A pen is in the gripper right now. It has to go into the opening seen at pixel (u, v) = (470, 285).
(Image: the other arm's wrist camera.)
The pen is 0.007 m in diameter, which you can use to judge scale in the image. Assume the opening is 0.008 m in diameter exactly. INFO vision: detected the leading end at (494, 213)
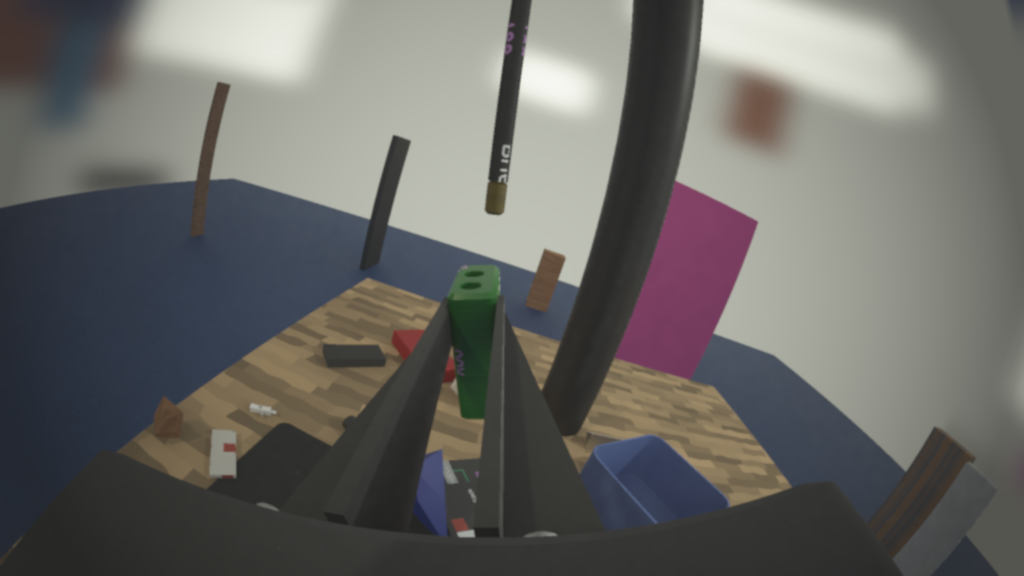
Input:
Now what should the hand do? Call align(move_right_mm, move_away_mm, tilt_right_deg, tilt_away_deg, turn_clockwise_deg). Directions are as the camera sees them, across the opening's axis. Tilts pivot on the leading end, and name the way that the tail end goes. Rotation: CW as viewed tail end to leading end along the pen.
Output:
align(-9.7, -0.7, -9, 0, 0)
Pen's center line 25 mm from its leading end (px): (502, 143)
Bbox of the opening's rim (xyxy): [459, 281, 481, 289]
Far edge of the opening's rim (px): (470, 281)
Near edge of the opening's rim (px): (470, 289)
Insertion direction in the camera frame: [0.03, 0.94, 0.34]
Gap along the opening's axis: 25.9 mm
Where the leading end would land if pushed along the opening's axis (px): (496, 283)
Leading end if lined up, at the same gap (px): (466, 215)
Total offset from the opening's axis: 9.7 mm
